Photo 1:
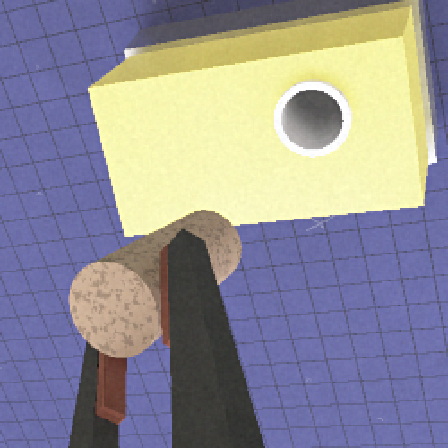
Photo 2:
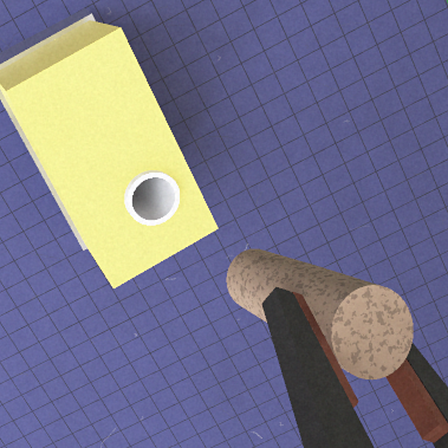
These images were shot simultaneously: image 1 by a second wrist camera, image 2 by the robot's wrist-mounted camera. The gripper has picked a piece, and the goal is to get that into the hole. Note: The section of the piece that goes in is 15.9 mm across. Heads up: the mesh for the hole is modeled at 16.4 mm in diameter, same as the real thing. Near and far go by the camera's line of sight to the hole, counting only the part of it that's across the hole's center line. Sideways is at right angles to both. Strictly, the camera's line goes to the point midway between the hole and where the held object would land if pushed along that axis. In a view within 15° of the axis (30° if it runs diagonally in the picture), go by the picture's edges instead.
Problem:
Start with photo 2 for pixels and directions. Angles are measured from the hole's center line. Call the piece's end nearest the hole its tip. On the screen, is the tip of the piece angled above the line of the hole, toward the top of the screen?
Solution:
No
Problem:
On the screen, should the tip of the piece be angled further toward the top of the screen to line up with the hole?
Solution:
Yes
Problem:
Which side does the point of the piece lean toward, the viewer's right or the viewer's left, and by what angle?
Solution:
The viewer's left, 2.5°
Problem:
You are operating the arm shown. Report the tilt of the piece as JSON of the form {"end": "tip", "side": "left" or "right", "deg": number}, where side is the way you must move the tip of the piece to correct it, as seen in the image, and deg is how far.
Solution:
{"end": "tip", "side": "right", "deg": 2.5}
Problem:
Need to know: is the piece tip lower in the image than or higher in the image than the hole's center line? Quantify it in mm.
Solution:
8 mm higher
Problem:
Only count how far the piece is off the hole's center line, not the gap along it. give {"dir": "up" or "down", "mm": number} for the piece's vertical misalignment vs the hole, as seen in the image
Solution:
{"dir": "up", "mm": 8}
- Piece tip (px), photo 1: x=207, y=245
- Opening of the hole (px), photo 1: x=311, y=120
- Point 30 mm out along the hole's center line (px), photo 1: x=293, y=156
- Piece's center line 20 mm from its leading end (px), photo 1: x=161, y=276
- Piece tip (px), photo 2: x=254, y=278
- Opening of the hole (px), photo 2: x=153, y=199
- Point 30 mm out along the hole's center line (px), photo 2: x=188, y=231
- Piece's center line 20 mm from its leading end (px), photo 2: x=308, y=303
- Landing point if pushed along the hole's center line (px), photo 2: x=140, y=178
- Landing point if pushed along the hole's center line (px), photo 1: x=276, y=127
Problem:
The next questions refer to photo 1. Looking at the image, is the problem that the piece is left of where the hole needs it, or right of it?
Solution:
It's left of it.
